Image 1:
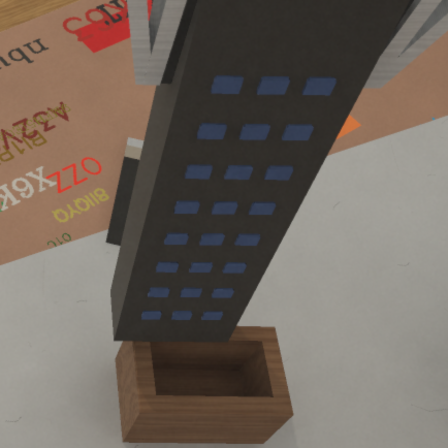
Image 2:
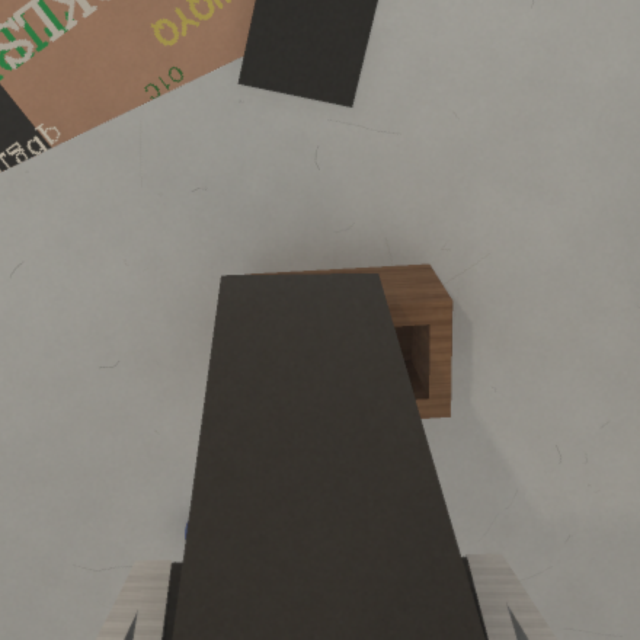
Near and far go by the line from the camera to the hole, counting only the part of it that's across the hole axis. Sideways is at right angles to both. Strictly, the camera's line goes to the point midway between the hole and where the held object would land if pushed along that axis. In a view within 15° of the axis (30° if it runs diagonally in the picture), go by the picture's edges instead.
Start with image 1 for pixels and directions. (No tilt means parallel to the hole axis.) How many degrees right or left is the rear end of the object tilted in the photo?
4° left.
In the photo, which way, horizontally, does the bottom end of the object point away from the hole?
Right
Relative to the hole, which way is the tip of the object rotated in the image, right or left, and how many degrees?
Right, 4 degrees
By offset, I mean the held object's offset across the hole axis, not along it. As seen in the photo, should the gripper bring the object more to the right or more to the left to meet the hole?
It should bring it more to the right.
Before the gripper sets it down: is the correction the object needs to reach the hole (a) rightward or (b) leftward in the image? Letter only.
a
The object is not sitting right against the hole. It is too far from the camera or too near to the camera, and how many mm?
Too far from the camera, by 5.9 mm.
